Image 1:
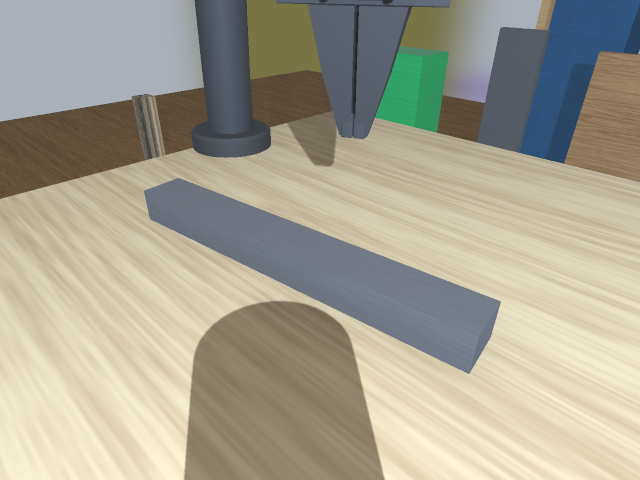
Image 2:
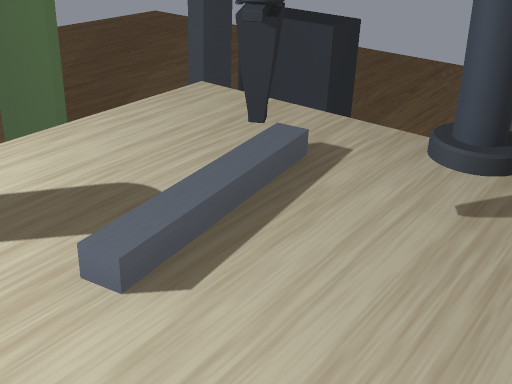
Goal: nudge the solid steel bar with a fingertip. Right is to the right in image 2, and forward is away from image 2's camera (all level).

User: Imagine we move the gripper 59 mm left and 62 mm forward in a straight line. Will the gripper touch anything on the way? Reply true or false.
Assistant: false
